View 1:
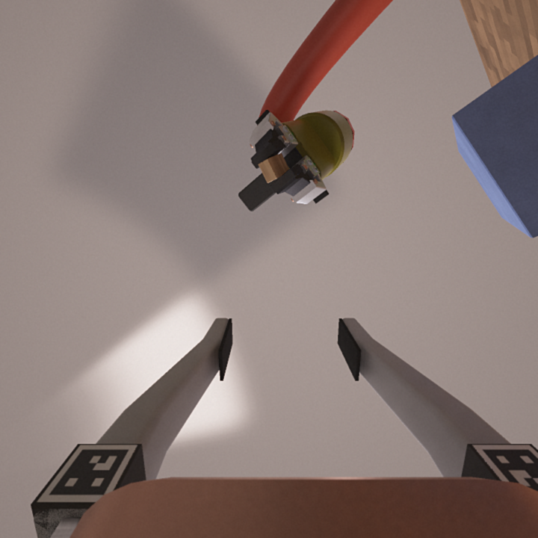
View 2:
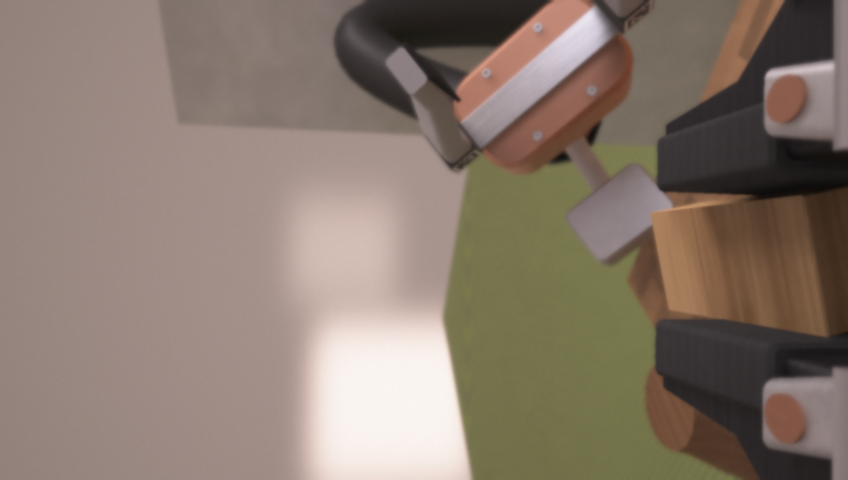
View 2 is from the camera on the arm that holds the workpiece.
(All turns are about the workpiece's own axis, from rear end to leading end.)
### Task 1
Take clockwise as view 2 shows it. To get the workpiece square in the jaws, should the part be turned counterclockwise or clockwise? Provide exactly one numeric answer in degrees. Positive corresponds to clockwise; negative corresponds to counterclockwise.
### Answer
12

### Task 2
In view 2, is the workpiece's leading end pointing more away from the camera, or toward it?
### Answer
away

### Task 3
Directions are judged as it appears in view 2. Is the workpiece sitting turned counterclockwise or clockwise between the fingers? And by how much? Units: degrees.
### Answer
counterclockwise, 12°

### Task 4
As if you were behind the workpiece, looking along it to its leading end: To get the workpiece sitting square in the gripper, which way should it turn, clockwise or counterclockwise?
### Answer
clockwise

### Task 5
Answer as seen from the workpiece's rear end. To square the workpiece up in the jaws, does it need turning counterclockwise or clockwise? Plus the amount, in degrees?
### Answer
clockwise, 12°
